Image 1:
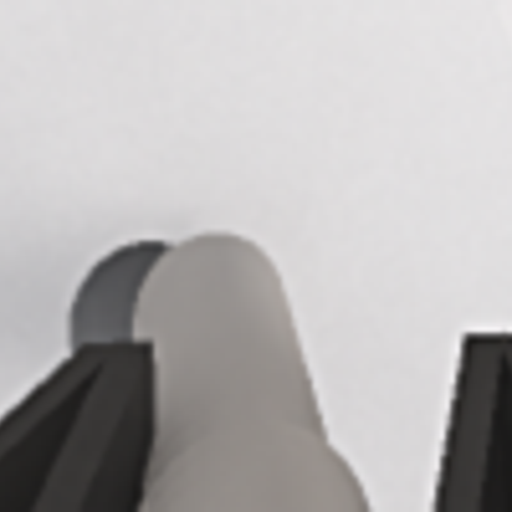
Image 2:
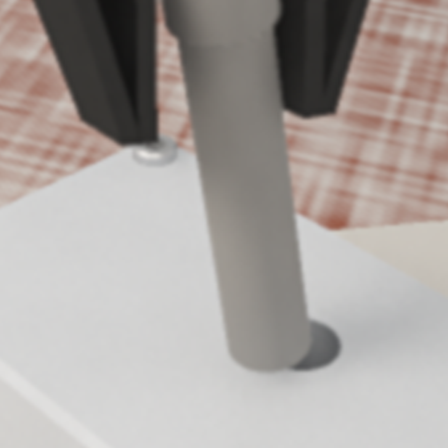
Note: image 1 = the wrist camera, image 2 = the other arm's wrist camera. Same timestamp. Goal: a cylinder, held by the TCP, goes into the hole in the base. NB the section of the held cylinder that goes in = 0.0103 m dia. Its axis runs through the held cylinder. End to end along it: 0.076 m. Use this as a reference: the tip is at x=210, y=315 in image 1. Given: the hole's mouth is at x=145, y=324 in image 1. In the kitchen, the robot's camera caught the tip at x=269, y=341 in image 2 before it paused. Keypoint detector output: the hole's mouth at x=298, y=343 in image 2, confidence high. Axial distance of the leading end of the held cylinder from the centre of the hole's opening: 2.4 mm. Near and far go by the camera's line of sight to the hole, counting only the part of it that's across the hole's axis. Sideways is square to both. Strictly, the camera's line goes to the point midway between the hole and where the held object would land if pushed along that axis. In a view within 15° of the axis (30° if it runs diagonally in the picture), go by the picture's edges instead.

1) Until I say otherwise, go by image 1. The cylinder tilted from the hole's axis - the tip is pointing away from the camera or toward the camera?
away

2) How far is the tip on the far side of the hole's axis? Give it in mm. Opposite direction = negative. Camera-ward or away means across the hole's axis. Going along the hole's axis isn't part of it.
-3.1

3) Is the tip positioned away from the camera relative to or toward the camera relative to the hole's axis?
toward

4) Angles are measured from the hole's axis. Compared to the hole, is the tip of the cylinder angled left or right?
Left.

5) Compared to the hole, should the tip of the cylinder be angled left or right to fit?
Right.
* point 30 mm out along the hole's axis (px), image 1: x=62, y=485
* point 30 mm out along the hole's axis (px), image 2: x=309, y=136
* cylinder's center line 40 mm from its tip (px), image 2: x=230, y=72
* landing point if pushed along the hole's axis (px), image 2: x=268, y=357
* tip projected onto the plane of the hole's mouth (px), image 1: x=215, y=305
